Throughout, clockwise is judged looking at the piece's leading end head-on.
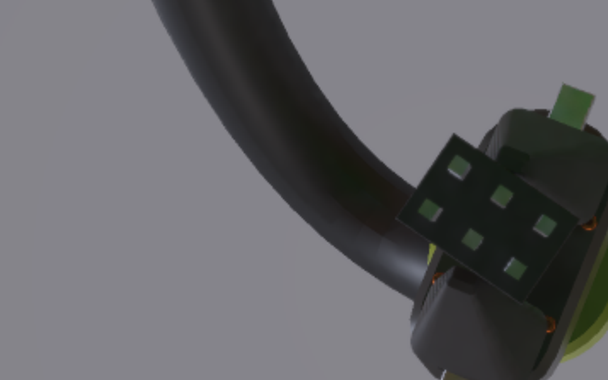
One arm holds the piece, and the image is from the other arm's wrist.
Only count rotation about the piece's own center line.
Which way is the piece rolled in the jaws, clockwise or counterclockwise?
clockwise

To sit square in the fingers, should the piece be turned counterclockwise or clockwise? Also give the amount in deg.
counterclockwise, 12°
